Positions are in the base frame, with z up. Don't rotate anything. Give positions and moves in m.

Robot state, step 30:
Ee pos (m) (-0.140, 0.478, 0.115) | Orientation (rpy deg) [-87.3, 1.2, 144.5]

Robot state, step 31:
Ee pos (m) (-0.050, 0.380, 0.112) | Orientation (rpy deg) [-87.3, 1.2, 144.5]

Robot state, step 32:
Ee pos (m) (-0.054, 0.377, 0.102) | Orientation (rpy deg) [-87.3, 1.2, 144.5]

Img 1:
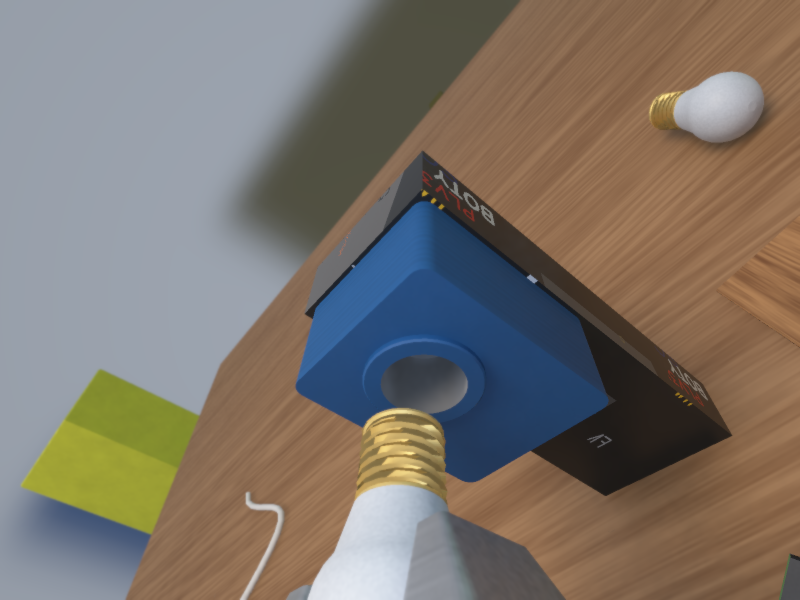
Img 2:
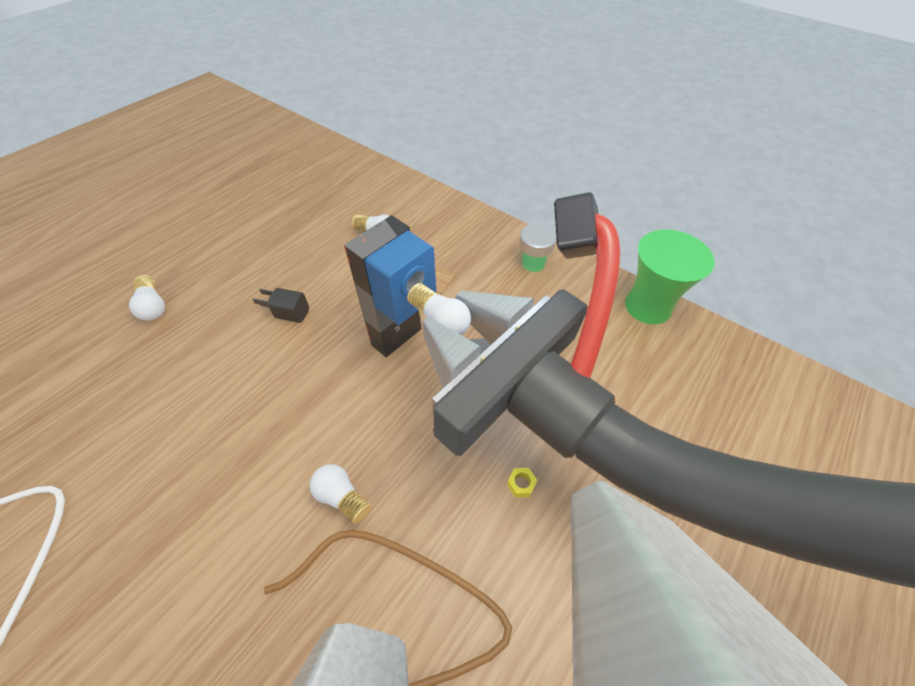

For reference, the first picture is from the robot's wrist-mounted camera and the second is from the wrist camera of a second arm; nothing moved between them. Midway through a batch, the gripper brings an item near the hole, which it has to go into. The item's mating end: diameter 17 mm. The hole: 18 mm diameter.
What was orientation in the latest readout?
[-87.3, 1.2, 144.5]
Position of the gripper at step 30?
(-0.140, 0.478, 0.115)
